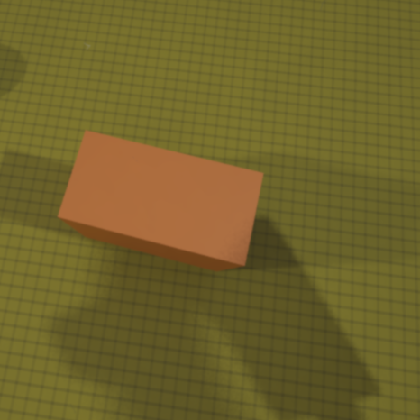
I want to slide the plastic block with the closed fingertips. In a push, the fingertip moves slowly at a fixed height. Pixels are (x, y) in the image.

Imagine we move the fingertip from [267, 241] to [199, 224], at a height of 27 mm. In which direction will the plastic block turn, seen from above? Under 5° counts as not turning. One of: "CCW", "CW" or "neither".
neither
